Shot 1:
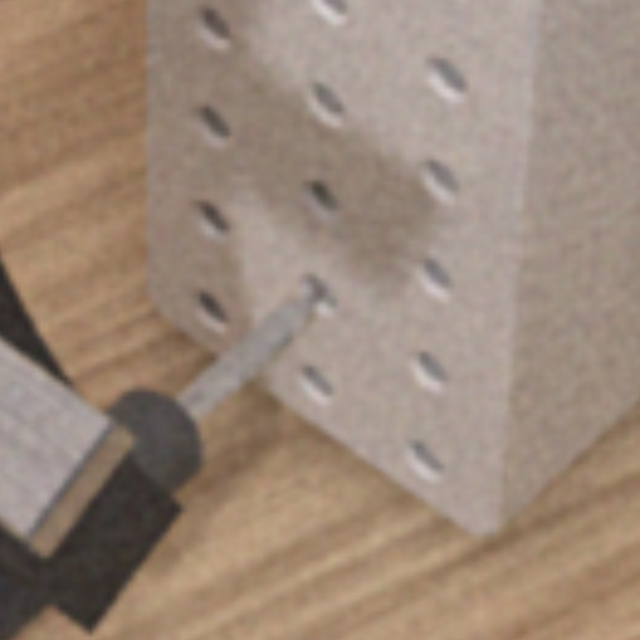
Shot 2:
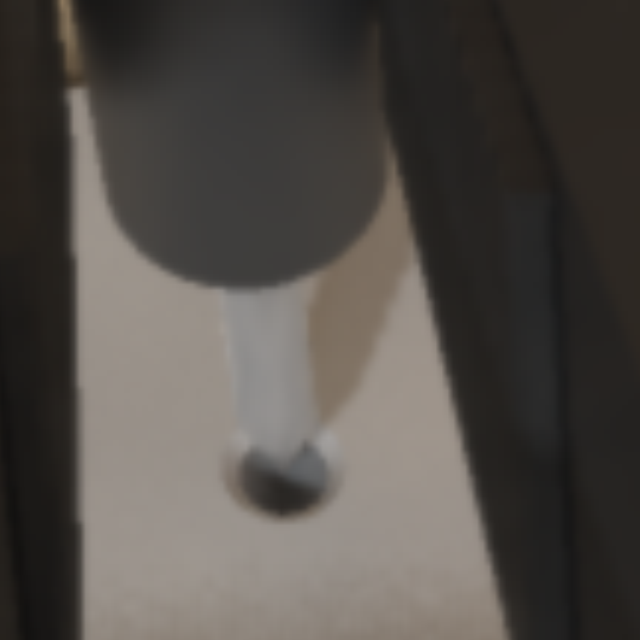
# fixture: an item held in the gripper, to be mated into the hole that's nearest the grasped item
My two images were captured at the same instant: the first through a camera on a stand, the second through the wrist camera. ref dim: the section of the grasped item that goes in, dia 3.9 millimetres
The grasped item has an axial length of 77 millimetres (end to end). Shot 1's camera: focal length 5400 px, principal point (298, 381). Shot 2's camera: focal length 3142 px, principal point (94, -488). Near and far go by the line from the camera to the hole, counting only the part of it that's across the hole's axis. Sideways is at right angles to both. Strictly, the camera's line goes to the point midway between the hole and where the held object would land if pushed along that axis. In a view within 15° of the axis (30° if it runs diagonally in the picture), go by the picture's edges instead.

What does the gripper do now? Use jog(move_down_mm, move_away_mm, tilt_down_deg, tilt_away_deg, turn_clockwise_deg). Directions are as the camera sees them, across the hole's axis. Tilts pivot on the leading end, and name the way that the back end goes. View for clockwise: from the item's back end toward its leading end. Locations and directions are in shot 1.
jog(0.1, 0.2, 0, 4, 0)
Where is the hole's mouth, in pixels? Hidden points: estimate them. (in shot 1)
(318, 295)
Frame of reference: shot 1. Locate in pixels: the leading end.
(317, 294)
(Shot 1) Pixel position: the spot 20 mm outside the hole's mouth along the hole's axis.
(202, 396)
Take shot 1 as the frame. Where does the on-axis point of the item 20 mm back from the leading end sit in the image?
(207, 392)
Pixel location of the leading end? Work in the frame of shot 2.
(283, 468)
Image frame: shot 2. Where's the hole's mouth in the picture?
(283, 465)
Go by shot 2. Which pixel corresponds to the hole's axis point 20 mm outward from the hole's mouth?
(271, 233)
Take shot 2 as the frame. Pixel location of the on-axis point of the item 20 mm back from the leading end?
(257, 260)
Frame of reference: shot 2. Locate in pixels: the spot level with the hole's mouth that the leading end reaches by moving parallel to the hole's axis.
(283, 470)
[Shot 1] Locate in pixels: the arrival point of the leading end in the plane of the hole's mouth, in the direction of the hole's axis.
(318, 294)
